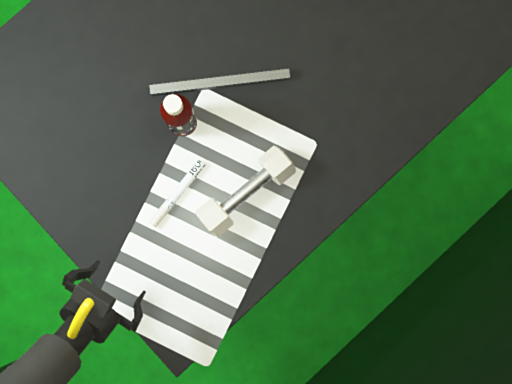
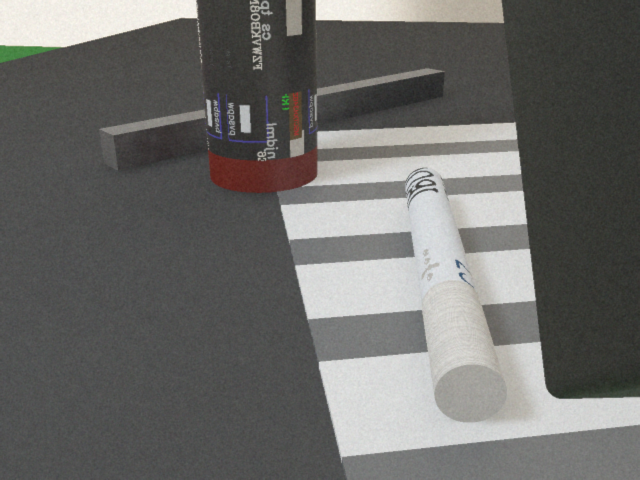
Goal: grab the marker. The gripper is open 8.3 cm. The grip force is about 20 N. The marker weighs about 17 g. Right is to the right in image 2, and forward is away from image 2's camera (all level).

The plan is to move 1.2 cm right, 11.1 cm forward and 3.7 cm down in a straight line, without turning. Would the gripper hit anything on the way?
No
